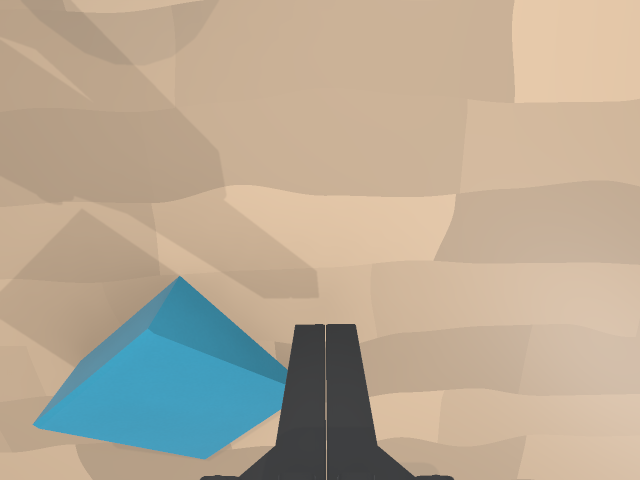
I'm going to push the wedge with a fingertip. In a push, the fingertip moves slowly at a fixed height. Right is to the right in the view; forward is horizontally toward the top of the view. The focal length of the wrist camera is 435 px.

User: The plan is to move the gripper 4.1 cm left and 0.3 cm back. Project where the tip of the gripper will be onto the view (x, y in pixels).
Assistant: (185, 344)

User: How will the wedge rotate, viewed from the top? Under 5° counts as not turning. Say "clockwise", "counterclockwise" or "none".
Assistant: counterclockwise

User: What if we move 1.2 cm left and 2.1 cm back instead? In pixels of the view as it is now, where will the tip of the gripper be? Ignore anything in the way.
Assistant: (287, 393)

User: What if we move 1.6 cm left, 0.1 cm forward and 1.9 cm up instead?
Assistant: (262, 382)

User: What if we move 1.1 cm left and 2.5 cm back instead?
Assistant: (290, 402)

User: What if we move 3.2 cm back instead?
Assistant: (325, 419)
